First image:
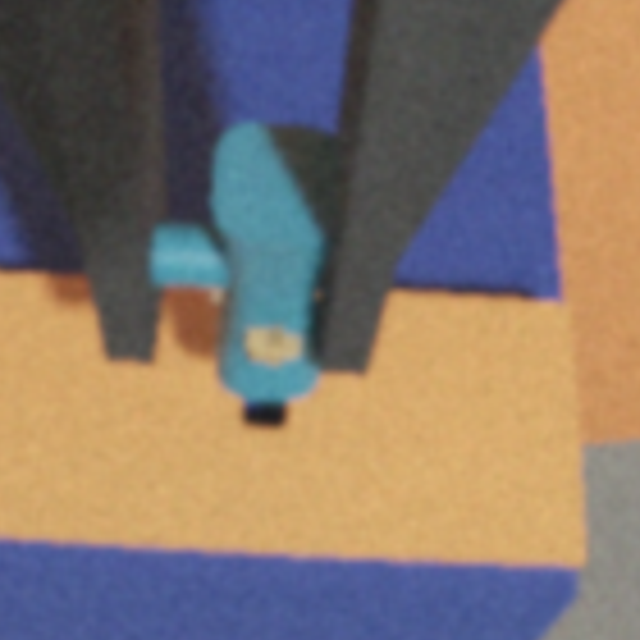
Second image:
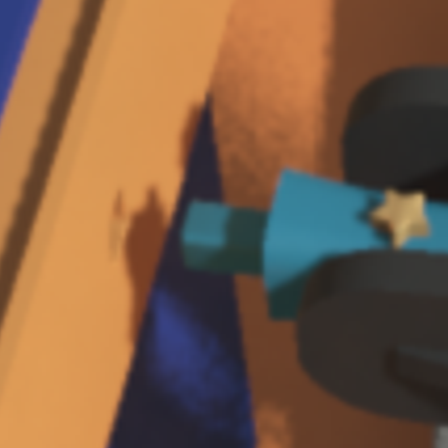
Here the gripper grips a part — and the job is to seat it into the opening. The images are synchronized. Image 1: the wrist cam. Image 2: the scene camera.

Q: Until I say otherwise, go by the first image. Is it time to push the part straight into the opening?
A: Yes. It's lined up and straight, so slide it straight in.
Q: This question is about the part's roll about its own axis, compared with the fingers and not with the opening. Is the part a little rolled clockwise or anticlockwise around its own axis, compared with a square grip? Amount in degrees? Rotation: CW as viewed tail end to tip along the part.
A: Unclear from this view: somewhere between 6 degrees clockwise and 22 degrees anticlockwise. I'd look again from closer, or from another side.
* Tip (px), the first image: (266, 381)
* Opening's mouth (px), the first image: (264, 405)
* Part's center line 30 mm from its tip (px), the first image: (278, 213)
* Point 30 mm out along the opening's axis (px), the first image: (276, 252)
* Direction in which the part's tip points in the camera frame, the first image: [-0.02, 0.43, 0.90]
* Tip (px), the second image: (188, 234)
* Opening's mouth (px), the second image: (117, 226)
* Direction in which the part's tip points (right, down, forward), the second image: [-0.97, -0.12, 0.22]
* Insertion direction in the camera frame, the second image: [-0.97, -0.12, 0.22]
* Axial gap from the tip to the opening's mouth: 6 mm
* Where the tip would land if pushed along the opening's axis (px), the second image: (117, 226)
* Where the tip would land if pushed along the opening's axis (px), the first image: (264, 405)
